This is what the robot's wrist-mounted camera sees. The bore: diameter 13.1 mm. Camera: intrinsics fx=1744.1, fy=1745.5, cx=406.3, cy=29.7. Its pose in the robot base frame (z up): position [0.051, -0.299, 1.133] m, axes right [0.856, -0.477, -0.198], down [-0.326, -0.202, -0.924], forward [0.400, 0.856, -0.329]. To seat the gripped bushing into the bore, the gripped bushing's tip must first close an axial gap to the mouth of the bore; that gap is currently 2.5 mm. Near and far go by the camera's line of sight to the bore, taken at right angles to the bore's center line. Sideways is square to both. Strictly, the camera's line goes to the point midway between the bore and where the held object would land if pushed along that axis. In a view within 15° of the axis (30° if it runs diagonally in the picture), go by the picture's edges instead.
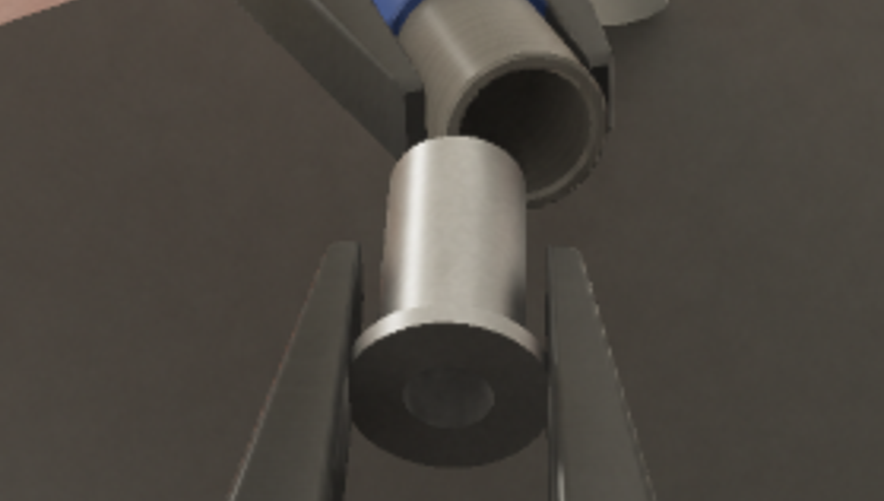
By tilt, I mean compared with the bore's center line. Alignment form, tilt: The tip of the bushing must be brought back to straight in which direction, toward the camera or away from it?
The tip must be brought back 4° away from the camera.
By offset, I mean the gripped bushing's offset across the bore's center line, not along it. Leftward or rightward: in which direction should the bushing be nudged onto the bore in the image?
Rightward
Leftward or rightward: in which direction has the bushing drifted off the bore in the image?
Leftward
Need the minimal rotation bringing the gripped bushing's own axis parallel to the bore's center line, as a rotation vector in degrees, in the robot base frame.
[-11, 2, 18]
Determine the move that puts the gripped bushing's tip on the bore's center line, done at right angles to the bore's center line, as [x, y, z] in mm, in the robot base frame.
[7.6, -2.4, 2.2]
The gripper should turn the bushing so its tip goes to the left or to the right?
So the tip goes to the left.
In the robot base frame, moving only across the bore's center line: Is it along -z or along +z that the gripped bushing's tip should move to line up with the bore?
+z
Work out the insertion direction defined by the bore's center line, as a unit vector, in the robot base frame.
[0.28, 0.96, 0.08]
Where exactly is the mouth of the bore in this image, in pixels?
(526, 134)
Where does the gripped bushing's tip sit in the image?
(457, 189)
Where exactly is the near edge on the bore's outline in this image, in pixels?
(494, 83)
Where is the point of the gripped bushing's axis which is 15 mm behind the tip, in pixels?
(452, 302)
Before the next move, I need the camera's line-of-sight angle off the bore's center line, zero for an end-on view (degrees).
30
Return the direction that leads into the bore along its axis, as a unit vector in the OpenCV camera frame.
[-0.23, -0.36, 0.90]
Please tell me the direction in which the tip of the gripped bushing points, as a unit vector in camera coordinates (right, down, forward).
[0.05, -0.58, 0.81]
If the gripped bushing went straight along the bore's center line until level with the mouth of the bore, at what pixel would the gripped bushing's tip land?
(451, 177)
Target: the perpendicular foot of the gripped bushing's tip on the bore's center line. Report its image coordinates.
(534, 145)
